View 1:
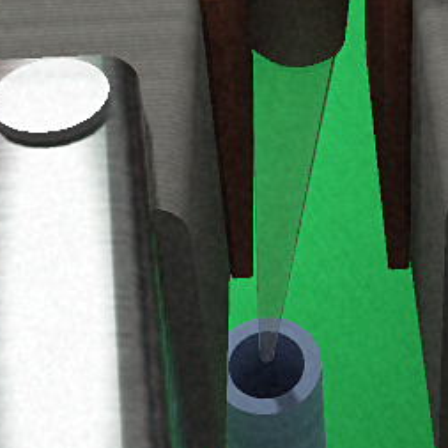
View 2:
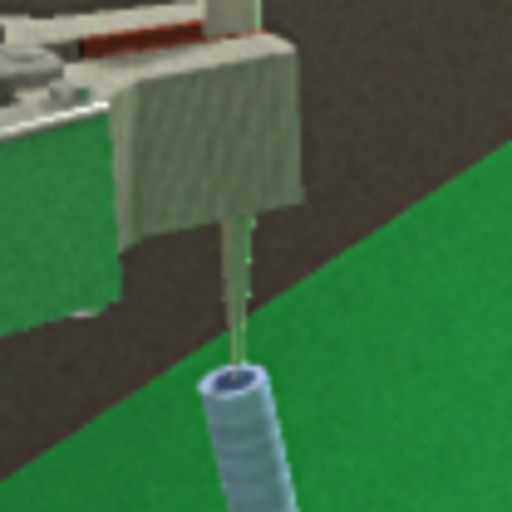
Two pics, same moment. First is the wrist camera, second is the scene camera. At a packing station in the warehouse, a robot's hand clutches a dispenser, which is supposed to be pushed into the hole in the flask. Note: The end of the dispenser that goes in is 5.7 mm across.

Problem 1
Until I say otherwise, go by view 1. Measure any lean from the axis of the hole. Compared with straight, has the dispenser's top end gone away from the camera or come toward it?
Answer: Away
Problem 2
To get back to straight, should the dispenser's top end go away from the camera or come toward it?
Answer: Toward
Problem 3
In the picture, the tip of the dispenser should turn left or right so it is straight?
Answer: right
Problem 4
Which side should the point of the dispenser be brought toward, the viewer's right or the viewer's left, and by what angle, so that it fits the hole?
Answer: The viewer's right, 7°
